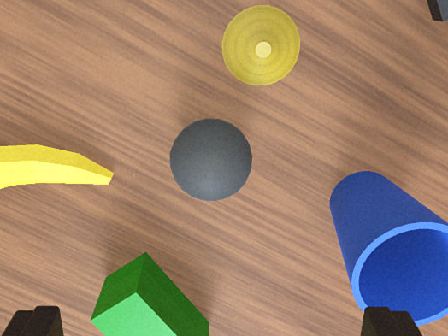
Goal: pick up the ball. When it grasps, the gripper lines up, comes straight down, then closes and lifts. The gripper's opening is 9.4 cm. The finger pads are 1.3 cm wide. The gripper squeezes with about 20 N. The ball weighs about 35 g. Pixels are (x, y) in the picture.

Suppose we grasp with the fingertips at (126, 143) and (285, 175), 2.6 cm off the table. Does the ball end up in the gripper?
Yes
